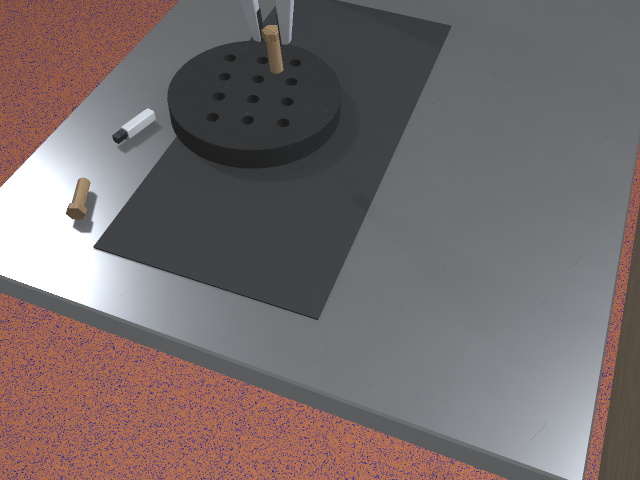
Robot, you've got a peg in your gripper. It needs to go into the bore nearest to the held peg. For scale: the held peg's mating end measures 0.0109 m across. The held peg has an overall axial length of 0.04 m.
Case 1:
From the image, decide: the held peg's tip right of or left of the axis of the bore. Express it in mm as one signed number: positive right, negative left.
-3.9
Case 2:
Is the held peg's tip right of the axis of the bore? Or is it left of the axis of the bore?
left
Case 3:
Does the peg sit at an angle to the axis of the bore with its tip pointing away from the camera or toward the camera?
toward
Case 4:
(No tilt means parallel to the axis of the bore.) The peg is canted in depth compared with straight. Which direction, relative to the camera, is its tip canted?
Toward the camera
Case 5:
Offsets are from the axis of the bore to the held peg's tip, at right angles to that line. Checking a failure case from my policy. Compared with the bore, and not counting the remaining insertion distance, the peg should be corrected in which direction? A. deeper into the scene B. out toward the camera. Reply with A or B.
A
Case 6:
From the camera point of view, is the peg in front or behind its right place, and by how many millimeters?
In front, 6.6 mm
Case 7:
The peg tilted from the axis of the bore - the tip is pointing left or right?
right
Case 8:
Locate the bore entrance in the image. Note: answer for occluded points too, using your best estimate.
x=283, y=122
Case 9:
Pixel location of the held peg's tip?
x=277, y=71
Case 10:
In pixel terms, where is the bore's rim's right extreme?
x=289, y=122
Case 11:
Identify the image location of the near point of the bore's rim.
x=283, y=127
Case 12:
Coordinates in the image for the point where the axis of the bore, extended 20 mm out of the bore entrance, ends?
x=282, y=105
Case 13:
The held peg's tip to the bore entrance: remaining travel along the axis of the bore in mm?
63.4 mm
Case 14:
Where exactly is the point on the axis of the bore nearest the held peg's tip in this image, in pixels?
x=281, y=66
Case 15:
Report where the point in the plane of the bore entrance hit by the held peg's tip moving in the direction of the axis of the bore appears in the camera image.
x=279, y=127
